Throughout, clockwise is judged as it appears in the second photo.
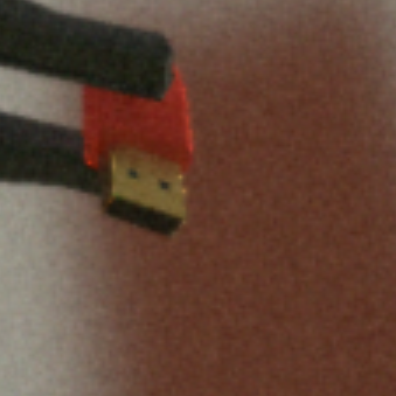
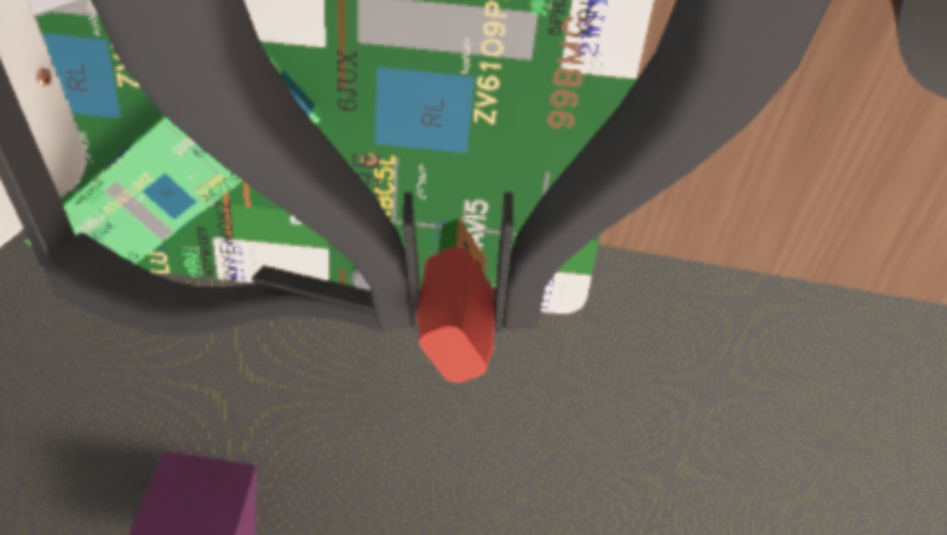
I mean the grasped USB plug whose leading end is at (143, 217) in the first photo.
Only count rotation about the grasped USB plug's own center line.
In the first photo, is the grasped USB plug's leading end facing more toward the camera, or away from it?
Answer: Toward
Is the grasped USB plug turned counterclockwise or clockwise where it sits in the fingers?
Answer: Counterclockwise
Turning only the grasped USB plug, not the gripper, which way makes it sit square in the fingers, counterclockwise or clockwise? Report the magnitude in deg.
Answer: Clockwise, 29°
